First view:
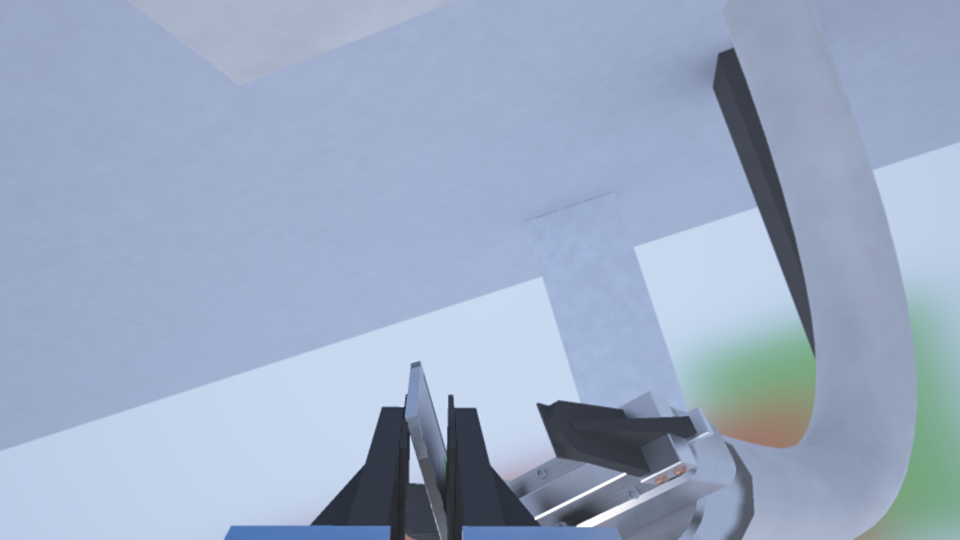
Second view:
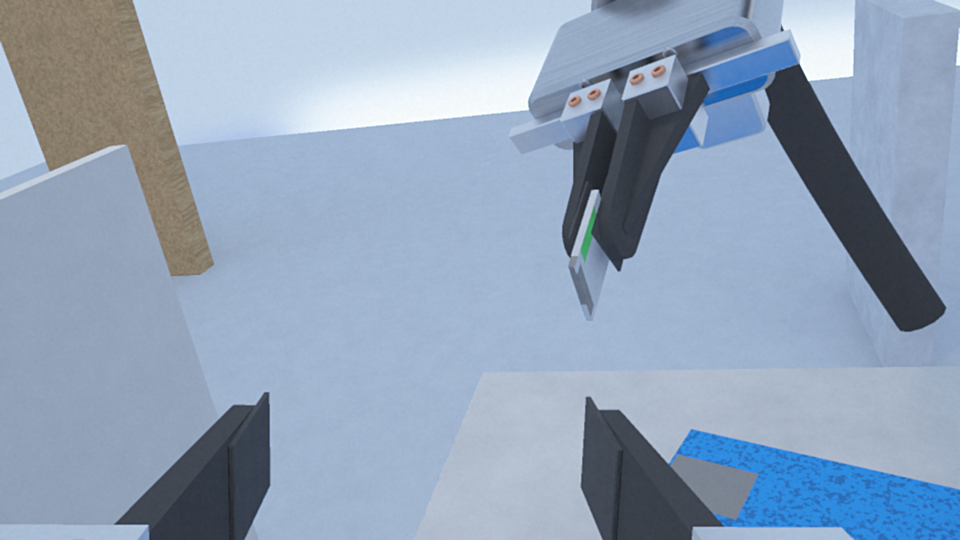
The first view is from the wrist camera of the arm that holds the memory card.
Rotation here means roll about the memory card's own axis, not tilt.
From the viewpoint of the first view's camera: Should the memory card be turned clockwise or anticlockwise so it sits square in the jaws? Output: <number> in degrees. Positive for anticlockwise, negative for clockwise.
-16.6

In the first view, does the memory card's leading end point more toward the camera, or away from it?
Away
